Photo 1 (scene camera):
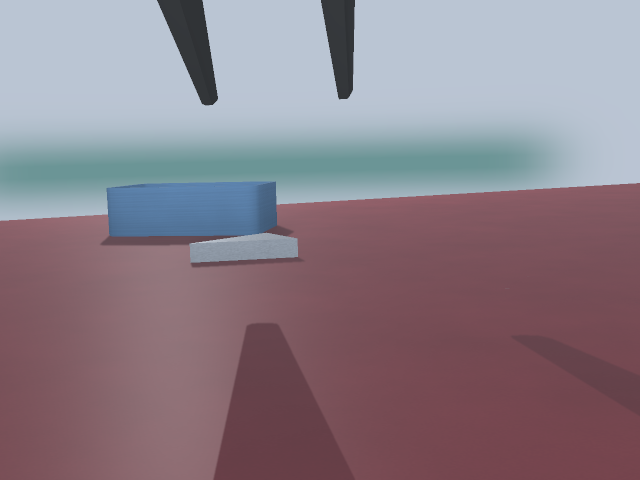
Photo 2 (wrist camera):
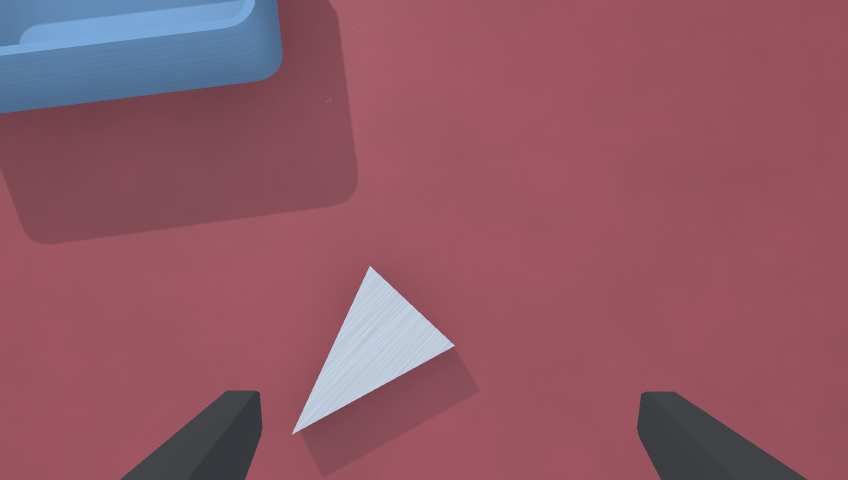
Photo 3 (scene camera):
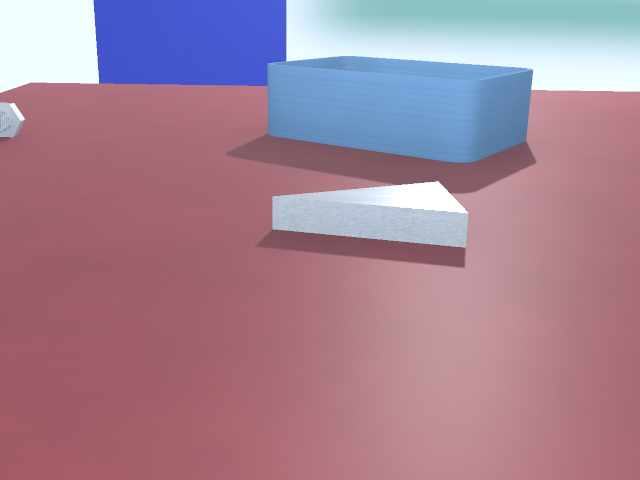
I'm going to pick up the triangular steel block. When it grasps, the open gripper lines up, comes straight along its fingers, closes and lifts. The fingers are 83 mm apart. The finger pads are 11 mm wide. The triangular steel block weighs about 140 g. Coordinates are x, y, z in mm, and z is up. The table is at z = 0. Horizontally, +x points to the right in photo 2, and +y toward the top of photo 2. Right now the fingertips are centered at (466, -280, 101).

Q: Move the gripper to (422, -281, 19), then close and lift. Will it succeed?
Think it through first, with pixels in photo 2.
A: Open fingertips: (204, 381) and (430, 382)
Their height above the table: 19 mm
Way in: clear.
Between the pads: nothing. They close 4 mm short of it.
Answer: No.

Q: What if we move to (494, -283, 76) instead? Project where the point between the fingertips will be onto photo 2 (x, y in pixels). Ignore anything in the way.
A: (553, 407)

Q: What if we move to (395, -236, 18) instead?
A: (251, 263)
